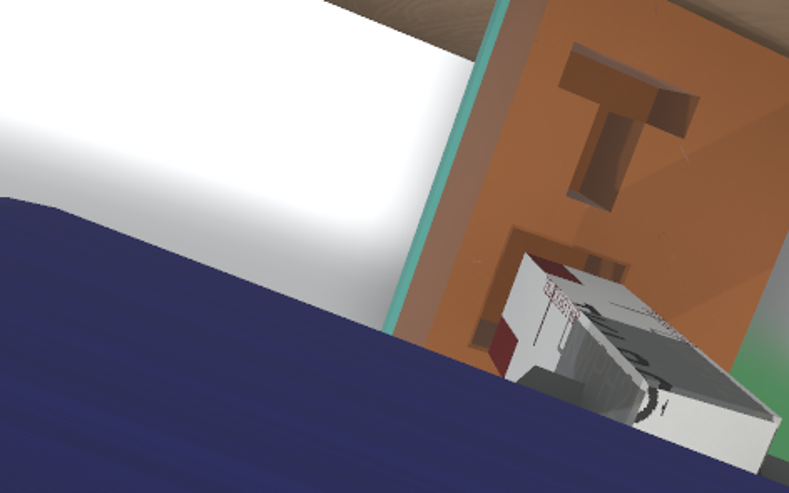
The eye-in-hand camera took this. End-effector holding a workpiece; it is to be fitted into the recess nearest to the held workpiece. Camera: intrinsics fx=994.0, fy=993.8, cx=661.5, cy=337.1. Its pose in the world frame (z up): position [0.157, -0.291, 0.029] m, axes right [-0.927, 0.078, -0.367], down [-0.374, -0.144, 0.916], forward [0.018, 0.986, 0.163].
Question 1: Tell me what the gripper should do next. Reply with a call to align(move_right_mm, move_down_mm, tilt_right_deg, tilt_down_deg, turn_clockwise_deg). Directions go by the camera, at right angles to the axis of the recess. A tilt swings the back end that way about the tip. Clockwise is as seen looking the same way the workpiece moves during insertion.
align(0.6, -0.6, 0, 0, 0)

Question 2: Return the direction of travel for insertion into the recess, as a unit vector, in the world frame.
[0.43, 0.90, 0.00]

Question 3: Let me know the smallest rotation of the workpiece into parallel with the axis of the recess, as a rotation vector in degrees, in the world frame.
[0, 0, 0]

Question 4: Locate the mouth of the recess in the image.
(550, 305)

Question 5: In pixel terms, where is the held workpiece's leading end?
(555, 317)

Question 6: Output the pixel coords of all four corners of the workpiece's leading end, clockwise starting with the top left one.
(526, 255), (617, 286), (582, 375), (491, 349)

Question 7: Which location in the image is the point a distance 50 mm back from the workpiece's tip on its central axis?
(636, 413)

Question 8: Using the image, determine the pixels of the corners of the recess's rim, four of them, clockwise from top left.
(514, 227), (627, 266), (584, 377), (471, 344)

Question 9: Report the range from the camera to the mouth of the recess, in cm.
19.4 cm

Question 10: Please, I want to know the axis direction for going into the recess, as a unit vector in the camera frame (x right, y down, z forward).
[-0.33, -0.29, 0.90]

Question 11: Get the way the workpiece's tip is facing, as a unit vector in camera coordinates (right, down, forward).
[-0.33, -0.29, 0.90]

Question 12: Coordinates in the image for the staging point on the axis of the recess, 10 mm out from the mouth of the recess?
(562, 319)

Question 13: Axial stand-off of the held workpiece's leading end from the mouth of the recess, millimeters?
7 mm

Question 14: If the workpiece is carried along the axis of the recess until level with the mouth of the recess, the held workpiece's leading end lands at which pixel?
(547, 308)

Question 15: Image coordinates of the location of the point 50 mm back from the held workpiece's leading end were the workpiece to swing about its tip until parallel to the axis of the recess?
(636, 413)
